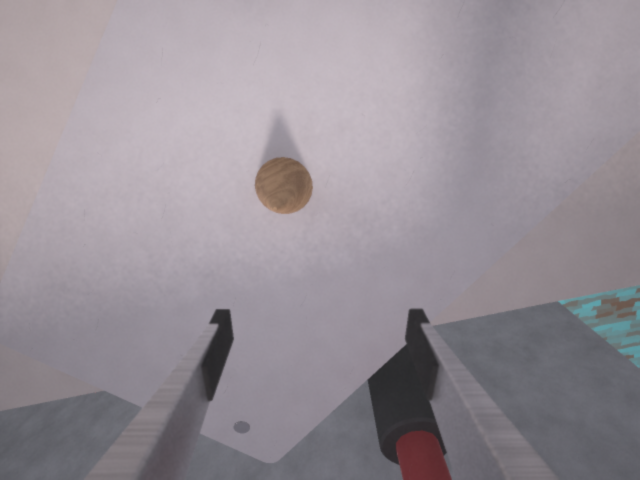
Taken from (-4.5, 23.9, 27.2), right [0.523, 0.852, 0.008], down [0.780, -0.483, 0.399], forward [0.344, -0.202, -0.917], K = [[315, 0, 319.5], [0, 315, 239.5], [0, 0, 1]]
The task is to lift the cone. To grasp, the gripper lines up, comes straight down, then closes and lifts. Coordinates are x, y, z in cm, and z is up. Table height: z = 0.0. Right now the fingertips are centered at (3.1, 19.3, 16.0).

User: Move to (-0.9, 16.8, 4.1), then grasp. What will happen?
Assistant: It's held firmly, and lifts cleanly.
